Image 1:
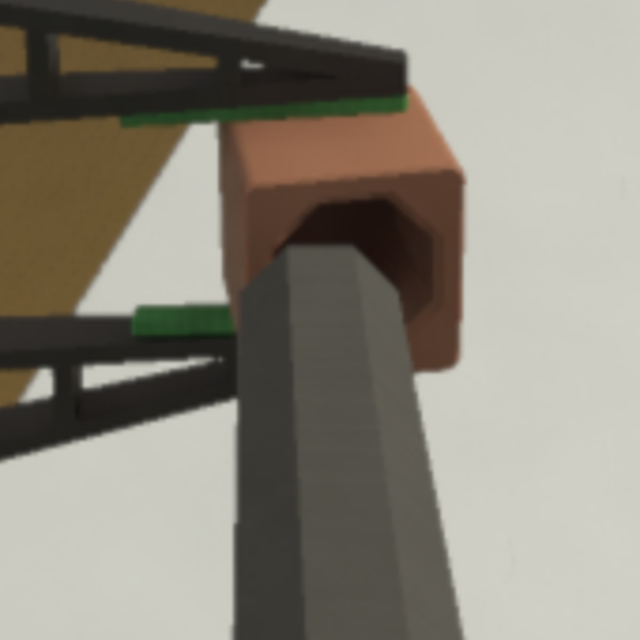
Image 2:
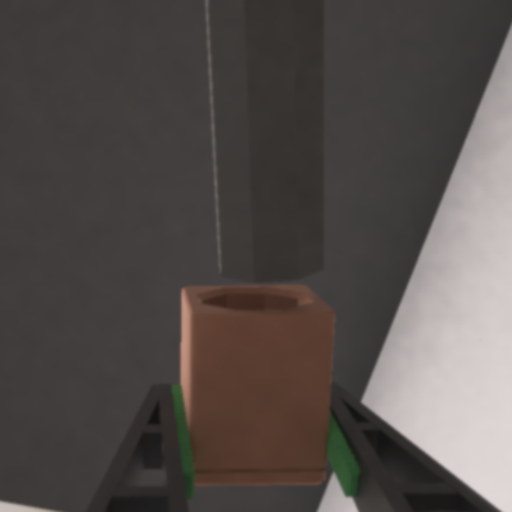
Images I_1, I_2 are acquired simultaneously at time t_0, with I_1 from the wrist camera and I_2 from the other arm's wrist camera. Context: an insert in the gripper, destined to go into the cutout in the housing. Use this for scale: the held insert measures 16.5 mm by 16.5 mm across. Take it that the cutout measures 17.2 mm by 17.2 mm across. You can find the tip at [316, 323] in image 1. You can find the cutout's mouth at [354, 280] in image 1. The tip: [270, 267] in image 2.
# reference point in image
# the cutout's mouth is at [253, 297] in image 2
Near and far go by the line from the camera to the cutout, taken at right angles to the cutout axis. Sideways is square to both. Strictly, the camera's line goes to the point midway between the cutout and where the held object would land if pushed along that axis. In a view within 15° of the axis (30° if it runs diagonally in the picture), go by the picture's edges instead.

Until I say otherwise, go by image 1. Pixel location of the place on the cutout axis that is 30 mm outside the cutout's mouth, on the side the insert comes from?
[399, 395]
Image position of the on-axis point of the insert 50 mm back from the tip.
[331, 508]
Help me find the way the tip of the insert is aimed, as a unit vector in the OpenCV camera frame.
[0.12, -0.47, 0.88]
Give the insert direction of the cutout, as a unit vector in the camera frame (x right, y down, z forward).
[0.01, -0.53, 0.85]
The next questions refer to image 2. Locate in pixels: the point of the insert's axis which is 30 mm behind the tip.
[265, 77]
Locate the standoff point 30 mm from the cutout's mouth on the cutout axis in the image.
[258, 118]
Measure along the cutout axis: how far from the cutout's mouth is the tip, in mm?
6.2 mm
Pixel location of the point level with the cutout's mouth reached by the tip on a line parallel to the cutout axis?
[268, 303]
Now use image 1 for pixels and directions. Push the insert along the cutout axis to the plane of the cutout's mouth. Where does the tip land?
[309, 301]
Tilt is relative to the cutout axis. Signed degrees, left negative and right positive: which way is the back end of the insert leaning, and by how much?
-4°
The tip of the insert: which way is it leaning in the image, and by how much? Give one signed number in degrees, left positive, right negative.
-4°
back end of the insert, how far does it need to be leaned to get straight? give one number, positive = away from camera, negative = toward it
+6°
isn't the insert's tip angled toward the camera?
no
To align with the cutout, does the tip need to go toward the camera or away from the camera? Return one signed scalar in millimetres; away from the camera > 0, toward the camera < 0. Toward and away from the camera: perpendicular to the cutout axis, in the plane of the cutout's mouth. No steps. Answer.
-0.3
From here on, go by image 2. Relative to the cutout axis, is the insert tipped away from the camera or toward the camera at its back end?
toward
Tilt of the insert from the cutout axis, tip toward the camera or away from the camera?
away
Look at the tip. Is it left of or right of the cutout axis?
right
